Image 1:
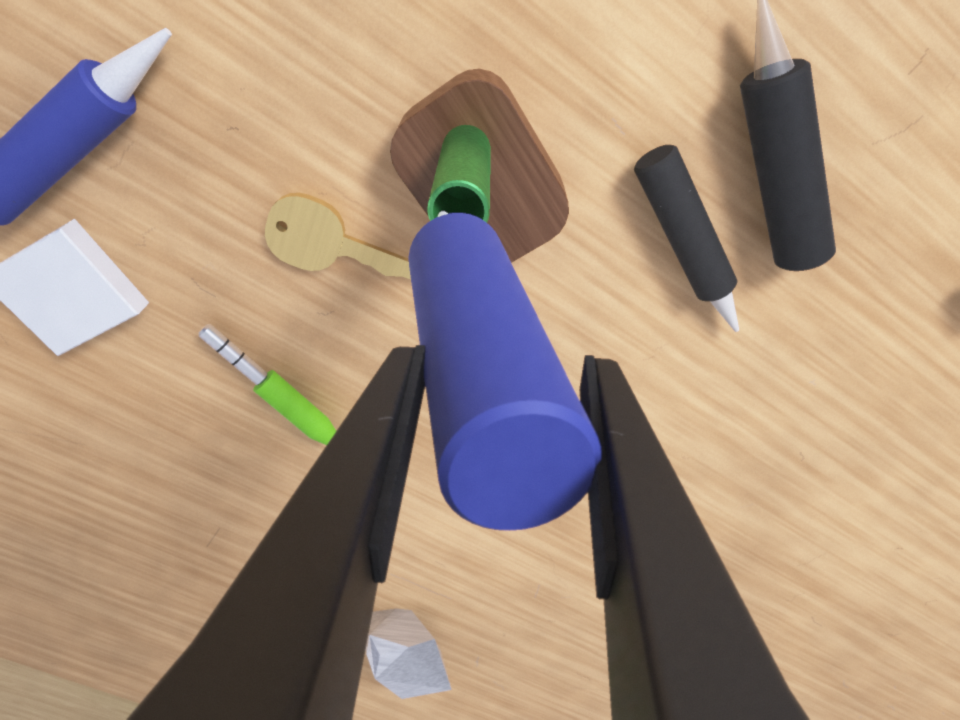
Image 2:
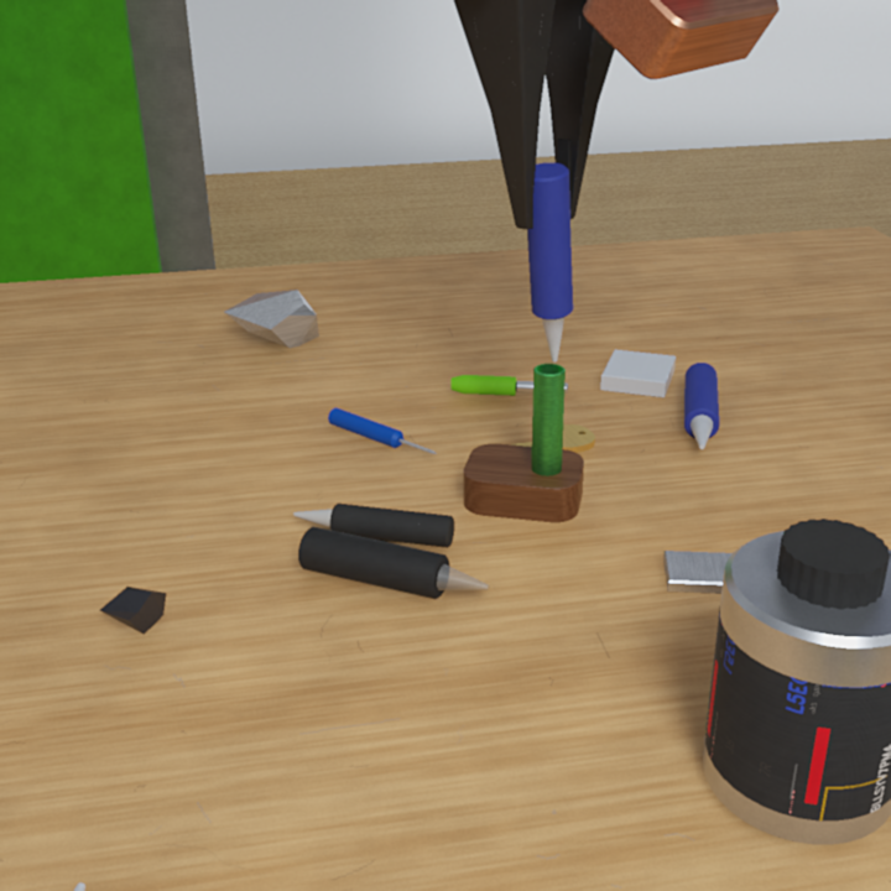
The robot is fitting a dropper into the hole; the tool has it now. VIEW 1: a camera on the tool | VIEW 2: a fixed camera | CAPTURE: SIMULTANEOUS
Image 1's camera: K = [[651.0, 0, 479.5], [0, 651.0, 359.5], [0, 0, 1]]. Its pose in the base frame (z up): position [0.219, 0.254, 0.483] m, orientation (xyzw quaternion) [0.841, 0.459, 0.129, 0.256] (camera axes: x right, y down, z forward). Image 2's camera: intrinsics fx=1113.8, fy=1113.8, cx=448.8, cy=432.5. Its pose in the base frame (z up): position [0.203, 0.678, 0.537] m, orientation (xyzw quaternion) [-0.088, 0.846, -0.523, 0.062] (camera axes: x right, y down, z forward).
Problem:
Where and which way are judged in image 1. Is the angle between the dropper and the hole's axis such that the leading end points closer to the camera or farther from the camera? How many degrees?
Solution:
4.4° farther
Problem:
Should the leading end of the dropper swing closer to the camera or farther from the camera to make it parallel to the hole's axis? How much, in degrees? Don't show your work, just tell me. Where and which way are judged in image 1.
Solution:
4.4° closer
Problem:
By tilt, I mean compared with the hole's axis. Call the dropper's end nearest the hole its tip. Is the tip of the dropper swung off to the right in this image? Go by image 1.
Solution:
No.
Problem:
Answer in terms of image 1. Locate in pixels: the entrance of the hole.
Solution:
[458, 211]
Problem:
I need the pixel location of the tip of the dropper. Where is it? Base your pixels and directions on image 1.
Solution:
[443, 216]
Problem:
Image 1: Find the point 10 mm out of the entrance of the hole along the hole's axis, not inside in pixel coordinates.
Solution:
[456, 227]
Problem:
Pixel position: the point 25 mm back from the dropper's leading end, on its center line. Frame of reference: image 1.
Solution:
[455, 256]
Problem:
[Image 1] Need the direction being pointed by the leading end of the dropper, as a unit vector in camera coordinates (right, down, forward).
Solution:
[-0.14, -0.50, 0.85]
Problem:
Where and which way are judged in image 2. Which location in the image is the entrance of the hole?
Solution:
[549, 369]
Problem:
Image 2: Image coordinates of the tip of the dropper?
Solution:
[554, 360]
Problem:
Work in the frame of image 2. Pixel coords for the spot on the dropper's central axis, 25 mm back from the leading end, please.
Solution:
[552, 311]
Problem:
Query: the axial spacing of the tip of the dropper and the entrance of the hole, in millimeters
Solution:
3
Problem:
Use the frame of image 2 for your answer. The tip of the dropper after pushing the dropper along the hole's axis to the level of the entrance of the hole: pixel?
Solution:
[554, 366]
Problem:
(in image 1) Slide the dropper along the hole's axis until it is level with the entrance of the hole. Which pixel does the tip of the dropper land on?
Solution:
[443, 211]
